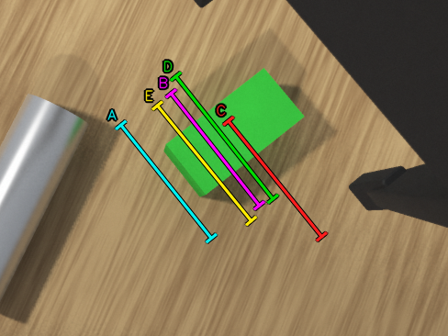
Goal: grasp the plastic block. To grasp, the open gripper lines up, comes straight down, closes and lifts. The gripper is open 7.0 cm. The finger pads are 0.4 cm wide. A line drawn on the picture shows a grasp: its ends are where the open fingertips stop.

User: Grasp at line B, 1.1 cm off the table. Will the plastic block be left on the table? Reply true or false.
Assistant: false
